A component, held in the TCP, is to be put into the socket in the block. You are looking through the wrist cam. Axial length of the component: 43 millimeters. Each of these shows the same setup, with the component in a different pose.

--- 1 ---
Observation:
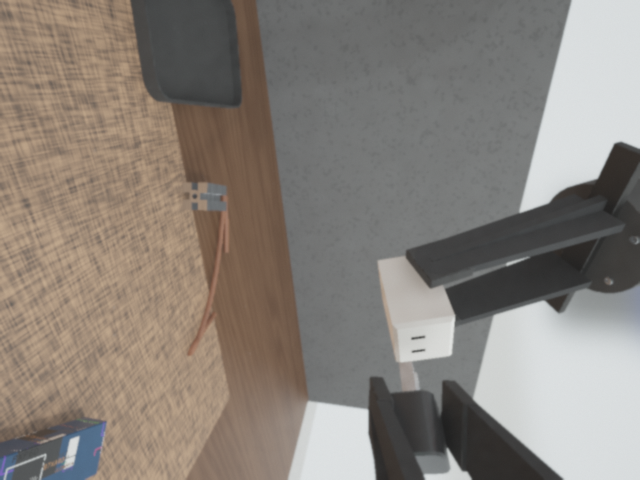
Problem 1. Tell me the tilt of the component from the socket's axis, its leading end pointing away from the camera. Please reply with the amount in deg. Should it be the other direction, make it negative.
-2
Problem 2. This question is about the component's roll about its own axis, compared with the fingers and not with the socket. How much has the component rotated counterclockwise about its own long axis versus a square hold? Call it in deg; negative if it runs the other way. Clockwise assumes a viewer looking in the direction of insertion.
+22
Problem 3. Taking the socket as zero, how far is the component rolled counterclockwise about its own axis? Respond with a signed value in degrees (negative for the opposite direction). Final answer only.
+10
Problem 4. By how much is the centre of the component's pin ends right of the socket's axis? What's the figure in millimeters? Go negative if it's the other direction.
-8.0
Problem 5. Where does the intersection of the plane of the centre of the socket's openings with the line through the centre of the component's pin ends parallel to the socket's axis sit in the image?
(403, 347)
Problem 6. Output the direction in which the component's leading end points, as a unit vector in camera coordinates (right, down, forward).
[0.04, -0.70, 0.71]
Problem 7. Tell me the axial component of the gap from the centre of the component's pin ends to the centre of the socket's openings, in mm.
11.4 mm

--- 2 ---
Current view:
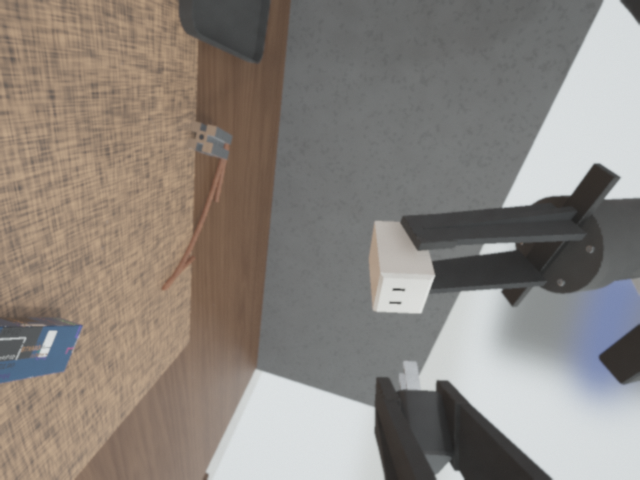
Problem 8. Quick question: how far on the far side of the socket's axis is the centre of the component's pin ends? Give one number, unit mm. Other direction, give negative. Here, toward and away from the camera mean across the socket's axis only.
0.0
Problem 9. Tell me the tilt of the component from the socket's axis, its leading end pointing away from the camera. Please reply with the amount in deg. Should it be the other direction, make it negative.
0
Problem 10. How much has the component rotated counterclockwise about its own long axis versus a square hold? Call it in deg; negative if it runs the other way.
0
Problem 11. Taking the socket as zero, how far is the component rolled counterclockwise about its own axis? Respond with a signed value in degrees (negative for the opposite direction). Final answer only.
0
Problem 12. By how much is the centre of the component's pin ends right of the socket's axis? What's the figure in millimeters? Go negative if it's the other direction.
0.0
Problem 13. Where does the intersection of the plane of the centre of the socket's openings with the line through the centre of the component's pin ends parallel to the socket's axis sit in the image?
(397, 296)
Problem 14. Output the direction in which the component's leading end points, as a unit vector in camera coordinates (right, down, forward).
[0.04, -0.69, 0.73]
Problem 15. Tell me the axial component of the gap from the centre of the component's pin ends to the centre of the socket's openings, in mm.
44.8 mm

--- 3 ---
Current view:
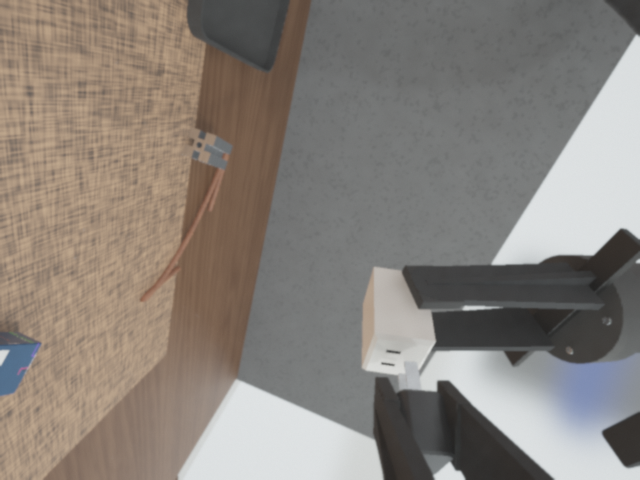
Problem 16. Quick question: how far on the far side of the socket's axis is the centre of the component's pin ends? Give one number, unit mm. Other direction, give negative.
-2.8
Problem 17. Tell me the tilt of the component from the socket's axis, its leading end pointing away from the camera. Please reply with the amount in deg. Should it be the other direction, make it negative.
-2
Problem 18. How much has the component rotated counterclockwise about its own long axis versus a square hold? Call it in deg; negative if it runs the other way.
-4
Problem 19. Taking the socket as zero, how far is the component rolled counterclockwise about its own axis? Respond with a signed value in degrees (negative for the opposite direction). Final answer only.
+1
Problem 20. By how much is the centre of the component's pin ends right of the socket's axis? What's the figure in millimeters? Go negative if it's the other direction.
+8.0
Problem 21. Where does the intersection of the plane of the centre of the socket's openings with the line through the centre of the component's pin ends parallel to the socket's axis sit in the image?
(406, 355)
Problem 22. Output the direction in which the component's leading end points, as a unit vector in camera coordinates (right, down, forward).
[0.04, -0.69, 0.73]
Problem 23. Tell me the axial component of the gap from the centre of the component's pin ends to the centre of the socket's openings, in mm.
6.9 mm

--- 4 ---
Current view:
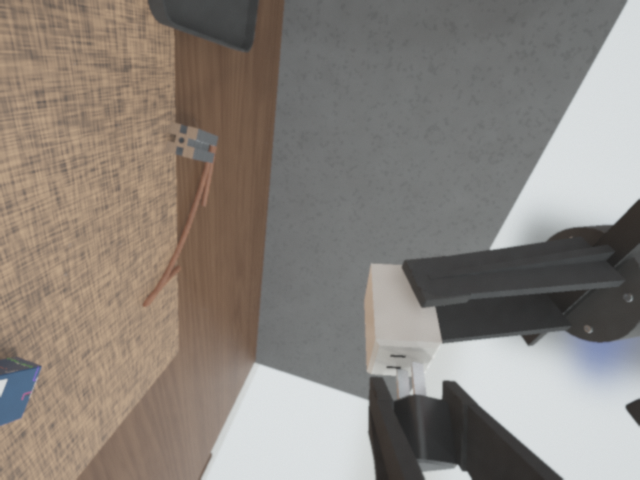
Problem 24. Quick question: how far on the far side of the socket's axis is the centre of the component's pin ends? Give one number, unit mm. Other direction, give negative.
+3.8
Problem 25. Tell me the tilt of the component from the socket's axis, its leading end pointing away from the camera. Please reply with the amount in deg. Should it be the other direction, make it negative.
-5
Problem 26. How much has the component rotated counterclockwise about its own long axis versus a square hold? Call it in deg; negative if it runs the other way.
-23
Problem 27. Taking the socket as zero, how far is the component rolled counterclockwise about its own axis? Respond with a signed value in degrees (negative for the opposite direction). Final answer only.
-23
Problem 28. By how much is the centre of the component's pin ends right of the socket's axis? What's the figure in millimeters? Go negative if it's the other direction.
+6.3
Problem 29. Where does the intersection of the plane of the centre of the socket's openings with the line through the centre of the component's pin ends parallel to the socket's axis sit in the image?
(409, 364)
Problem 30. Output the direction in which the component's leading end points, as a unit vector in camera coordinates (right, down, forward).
[0.07, -0.78, 0.62]
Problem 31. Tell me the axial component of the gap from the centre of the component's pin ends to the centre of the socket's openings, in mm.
0.8 mm

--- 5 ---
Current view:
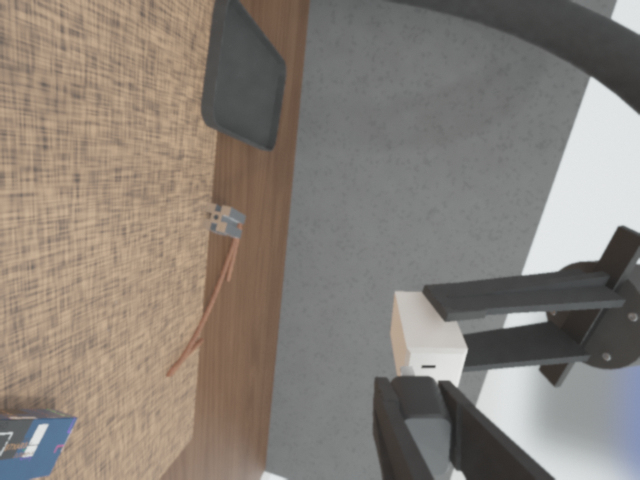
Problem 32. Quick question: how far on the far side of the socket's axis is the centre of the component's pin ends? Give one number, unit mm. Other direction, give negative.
-6.3
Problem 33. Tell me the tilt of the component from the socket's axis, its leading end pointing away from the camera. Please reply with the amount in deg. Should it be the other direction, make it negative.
+13
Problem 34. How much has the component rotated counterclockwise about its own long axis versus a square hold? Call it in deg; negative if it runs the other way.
+5
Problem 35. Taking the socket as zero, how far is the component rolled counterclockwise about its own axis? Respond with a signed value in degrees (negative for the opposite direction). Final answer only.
+2
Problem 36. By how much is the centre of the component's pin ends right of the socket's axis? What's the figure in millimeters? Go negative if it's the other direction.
-11.0
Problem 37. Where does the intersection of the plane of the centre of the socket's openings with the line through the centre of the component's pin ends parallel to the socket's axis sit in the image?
(404, 370)
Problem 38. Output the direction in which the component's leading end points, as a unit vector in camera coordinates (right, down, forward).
[0.05, -0.29, 0.96]
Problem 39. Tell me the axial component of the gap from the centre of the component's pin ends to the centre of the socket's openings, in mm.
4.6 mm

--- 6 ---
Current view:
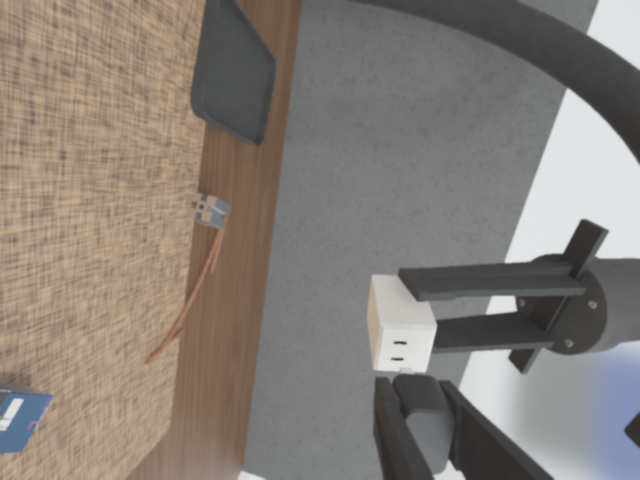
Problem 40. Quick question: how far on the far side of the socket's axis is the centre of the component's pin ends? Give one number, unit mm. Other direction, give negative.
+1.9
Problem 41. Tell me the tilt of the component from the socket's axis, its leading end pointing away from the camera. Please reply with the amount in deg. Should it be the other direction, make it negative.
+15
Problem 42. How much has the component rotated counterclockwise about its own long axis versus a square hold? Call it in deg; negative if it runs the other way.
-3
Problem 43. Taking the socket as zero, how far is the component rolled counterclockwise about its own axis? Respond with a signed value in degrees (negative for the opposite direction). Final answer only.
-4
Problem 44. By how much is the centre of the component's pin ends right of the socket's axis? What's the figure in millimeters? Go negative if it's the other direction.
-0.5
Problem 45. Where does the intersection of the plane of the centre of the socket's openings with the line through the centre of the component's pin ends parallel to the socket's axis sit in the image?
(398, 353)
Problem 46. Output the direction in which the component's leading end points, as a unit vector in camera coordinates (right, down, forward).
[0.02, -0.24, 0.97]
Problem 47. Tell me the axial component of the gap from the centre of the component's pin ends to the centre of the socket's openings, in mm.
17.0 mm

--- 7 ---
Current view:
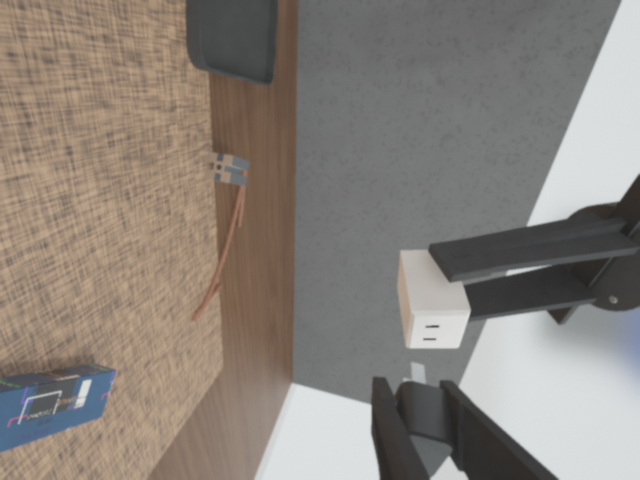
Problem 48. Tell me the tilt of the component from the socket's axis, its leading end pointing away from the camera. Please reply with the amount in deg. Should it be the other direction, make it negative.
+13
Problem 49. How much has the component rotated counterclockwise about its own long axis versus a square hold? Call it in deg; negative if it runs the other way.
-9
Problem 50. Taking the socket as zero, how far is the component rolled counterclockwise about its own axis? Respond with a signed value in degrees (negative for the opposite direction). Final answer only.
-15
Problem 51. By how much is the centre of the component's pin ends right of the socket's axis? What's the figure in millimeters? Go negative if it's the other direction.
-12.8
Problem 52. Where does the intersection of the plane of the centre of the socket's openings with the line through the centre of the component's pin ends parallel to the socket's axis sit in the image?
(407, 332)
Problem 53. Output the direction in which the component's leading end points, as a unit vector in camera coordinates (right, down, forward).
[0.17, -0.51, 0.84]
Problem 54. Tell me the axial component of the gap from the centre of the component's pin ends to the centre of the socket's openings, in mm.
22.9 mm

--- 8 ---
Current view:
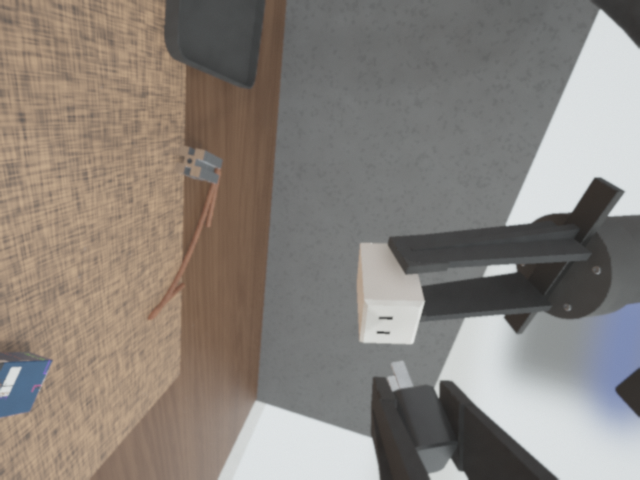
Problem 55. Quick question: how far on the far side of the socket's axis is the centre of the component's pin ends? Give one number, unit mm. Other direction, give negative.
+8.2
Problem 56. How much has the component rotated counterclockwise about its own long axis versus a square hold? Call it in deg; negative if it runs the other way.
0
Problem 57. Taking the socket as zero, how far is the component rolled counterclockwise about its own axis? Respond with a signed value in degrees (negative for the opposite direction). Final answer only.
-1
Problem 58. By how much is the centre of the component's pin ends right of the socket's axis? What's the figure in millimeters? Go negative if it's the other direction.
+2.5
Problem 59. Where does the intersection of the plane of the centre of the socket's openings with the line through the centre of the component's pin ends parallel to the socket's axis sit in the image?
(390, 334)
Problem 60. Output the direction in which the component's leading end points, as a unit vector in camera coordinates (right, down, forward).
[-0.16, -0.62, 0.77]
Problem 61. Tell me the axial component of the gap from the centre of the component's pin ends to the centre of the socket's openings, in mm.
21.0 mm
